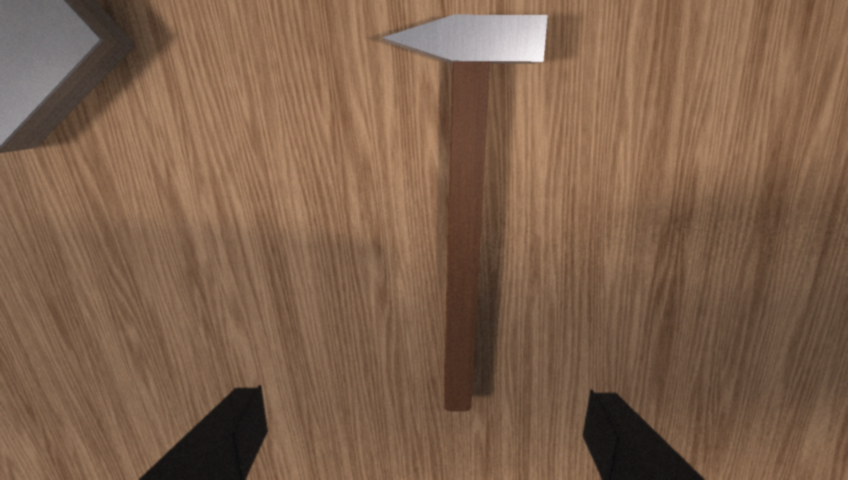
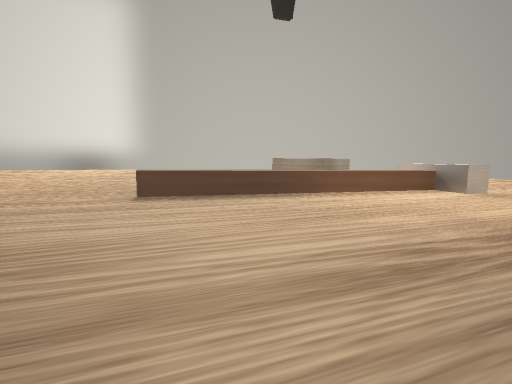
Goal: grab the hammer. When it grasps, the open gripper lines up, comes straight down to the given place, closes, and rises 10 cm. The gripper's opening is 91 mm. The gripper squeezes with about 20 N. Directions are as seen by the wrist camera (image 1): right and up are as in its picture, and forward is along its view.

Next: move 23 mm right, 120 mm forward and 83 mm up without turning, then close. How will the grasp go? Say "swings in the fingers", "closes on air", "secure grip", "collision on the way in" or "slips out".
secure grip

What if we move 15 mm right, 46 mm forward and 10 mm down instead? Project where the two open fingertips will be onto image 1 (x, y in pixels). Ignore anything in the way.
(347, 387) and (579, 390)

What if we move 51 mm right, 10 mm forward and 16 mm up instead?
(443, 342) and (739, 346)

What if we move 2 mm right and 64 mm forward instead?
(324, 349) and (533, 352)

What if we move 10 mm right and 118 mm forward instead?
(361, 324) and (522, 326)

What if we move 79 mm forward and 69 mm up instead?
(328, 194) and (521, 197)

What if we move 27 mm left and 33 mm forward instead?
(225, 372) and (477, 375)
